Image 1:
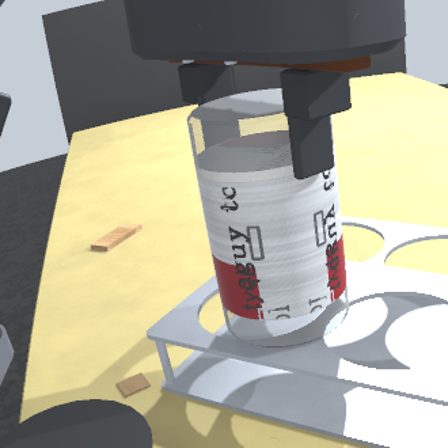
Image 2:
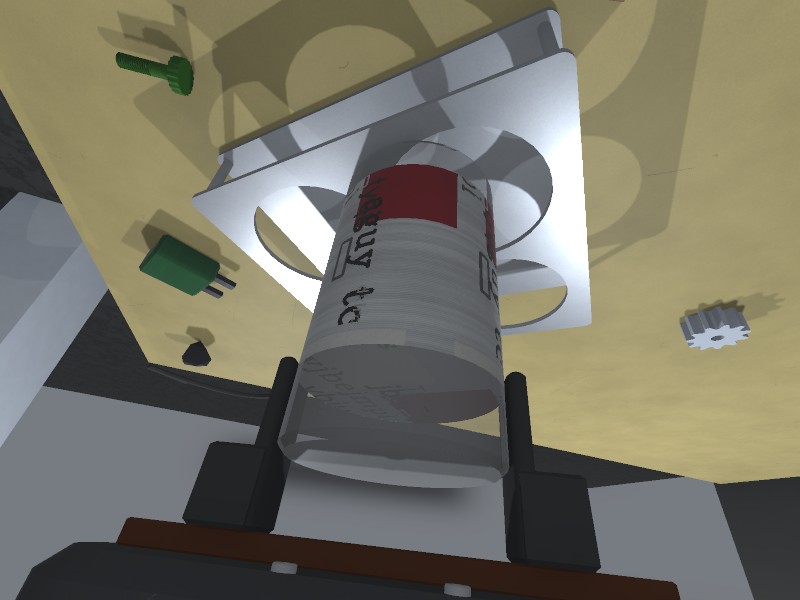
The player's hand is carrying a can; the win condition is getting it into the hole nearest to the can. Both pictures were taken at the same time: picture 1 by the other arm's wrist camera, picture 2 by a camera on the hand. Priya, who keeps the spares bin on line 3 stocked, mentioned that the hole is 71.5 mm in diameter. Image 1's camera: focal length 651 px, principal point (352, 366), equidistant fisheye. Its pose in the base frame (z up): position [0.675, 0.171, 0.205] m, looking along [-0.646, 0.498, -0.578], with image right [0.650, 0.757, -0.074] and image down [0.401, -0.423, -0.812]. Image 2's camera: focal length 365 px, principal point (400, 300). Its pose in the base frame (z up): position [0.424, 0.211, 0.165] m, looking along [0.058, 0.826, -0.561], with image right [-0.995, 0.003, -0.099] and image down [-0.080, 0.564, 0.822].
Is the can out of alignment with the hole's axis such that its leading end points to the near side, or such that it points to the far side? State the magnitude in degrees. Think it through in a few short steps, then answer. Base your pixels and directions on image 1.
If it were straight, the can would be seen about 60° from end-on
It's seen about 60° from end-on
Its back end leans 60 - 60 = 0°
Answer: 0°

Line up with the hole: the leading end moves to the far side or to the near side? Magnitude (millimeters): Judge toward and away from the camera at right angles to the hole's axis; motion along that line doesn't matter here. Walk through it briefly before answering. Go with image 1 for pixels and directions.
Image 1: leading end at (287, 314), hole at (262, 303)
Image 2: leading end at (419, 203), hole at (466, 203)
Let g be the gap along the axis, d the offset away from image 1's camera, and s the offset to the right in image 1
s ≈ 11.8 mm
In image 1 it looks -8.1 mm out along the axis: 0.88 g + 0.48 d - 0.01 s = -8.1
In image 2 it looks -20.8 mm across the axis (right is positive): 0.78 d - 0.63 s = -20.8
Solving: g = 0.3 mm, d = -17.1 mm
Answer: 17.1 mm to the far side
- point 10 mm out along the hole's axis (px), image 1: (260, 286)
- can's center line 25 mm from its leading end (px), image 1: (281, 271)
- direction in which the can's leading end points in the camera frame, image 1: [0.08, 0.81, 0.58]
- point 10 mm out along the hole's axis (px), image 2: (466, 219)
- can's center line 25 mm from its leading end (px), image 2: (414, 244)
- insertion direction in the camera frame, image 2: [0.10, -0.82, 0.56]
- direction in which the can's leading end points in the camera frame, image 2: [0.10, -0.82, 0.57]
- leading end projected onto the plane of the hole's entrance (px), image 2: (419, 203)
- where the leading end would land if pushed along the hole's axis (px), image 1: (287, 315)
